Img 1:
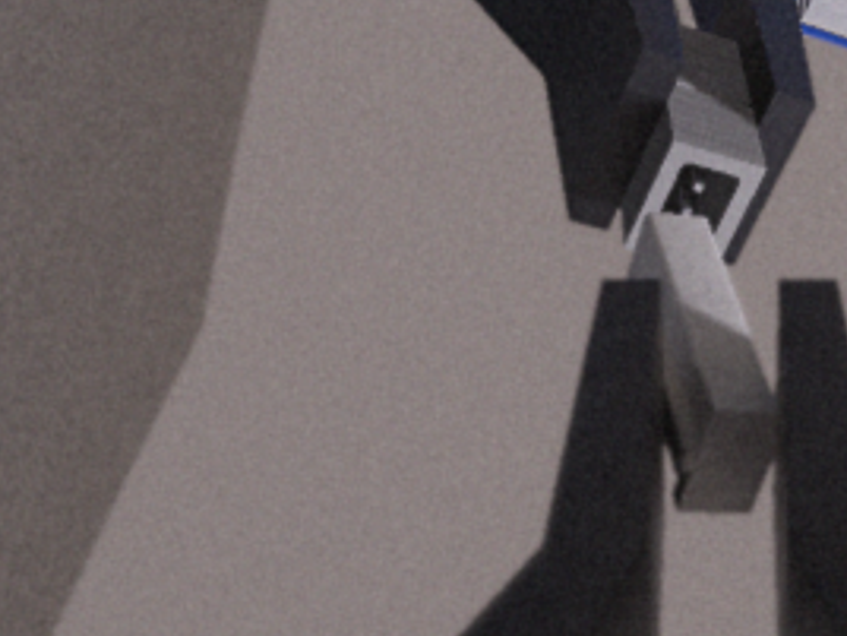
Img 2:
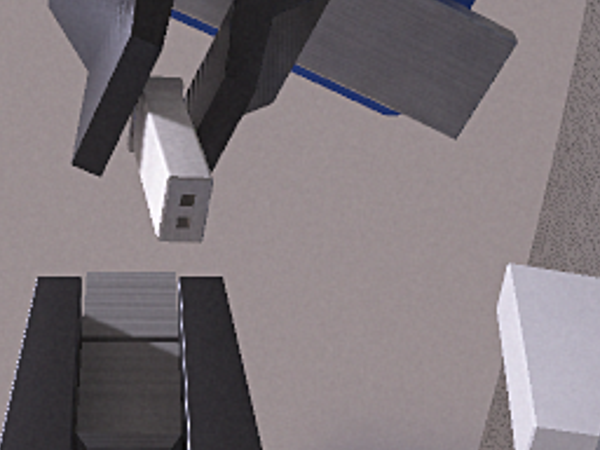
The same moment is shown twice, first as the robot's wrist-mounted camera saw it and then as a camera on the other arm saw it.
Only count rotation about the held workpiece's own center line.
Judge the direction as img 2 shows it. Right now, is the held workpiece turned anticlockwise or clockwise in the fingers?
anticlockwise
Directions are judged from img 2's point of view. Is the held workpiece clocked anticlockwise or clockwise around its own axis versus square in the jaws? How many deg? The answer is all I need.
16 deg anticlockwise
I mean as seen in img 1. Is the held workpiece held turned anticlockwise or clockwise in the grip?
clockwise
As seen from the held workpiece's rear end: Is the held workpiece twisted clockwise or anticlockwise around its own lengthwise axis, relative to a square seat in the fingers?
clockwise
